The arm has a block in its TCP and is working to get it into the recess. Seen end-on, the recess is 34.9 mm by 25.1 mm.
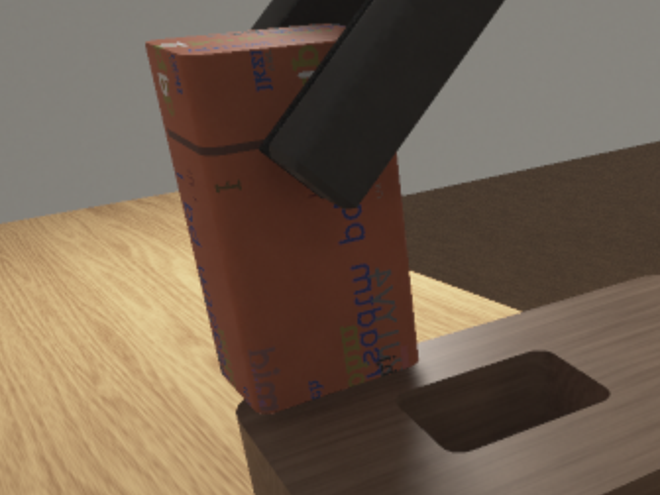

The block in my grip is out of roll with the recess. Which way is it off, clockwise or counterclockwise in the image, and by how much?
Counterclockwise, by 3°.
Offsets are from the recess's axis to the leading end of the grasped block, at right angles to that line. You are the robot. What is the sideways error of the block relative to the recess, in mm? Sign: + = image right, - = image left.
-33.5 mm
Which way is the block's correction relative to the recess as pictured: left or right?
Right
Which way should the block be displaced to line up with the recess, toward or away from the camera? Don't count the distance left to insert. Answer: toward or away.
toward
